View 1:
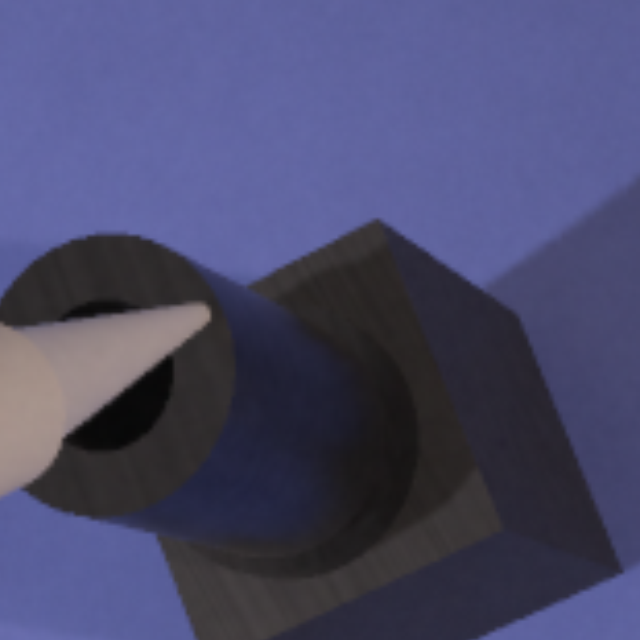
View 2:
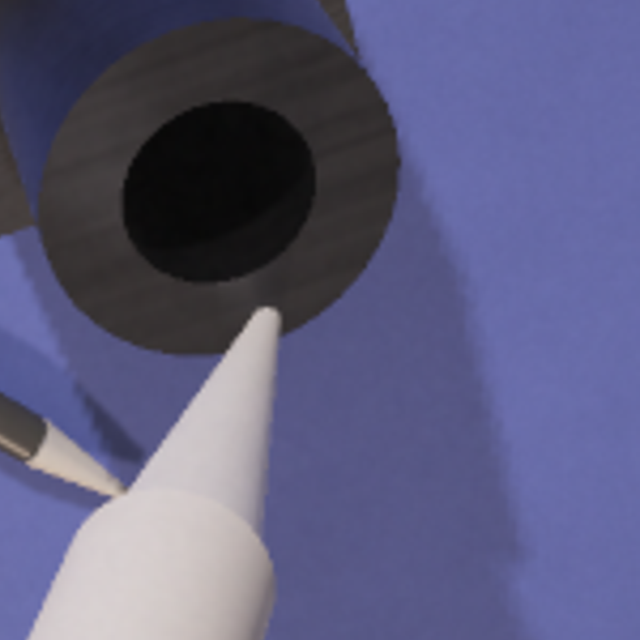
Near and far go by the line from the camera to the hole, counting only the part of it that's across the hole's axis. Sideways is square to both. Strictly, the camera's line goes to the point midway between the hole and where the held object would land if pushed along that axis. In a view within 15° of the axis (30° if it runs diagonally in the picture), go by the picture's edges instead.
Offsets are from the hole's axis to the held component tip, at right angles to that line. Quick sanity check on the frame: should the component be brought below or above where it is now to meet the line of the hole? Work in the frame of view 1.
Below

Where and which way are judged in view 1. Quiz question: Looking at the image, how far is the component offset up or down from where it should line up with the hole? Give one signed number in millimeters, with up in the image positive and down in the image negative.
+9 mm

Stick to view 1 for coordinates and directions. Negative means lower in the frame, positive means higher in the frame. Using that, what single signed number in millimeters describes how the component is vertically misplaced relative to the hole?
+9 mm

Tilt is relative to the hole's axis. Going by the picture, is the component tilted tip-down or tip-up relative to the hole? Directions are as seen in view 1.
tip-up

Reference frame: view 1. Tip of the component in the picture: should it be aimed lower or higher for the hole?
lower

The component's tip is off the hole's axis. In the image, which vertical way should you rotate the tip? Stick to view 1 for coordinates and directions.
Down

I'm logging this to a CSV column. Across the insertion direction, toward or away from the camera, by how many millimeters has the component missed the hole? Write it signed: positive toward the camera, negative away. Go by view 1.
7
